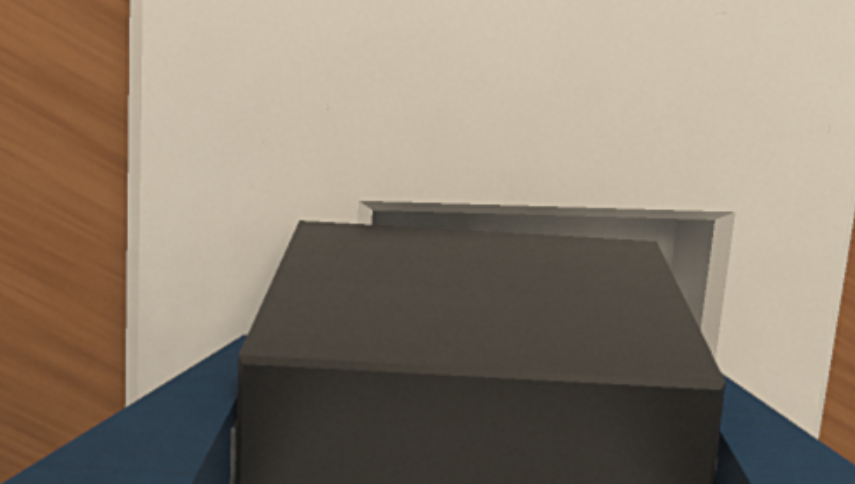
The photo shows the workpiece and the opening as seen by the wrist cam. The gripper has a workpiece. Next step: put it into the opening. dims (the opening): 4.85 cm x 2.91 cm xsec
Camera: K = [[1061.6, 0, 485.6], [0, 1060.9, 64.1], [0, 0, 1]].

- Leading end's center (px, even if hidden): (471, 326)
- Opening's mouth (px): (541, 318)
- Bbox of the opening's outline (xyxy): [360, 215, 720, 413]
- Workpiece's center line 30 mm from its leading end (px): (473, 449)
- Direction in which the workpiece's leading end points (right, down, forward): [-0.02, -0.19, 0.98]
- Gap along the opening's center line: 4.3 mm
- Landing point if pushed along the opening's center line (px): (468, 312)
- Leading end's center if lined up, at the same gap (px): (547, 333)
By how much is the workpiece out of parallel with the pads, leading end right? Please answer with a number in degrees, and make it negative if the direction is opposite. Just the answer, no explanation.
0
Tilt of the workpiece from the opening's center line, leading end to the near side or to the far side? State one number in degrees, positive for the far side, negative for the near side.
3
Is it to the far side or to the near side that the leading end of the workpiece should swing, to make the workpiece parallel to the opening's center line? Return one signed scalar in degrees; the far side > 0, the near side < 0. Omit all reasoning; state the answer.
-3
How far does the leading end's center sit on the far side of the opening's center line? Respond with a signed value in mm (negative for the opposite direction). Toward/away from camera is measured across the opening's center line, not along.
-4.7
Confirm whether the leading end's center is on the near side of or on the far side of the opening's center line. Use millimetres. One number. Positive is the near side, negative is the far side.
4.7
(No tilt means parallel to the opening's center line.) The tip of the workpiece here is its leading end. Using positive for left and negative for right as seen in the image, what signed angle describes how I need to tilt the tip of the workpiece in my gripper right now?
6°
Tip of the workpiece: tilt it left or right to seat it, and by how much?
Left by 6°
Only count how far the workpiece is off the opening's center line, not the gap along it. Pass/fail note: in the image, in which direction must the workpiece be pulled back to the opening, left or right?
Right
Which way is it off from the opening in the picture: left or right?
Left
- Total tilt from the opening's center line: 7°
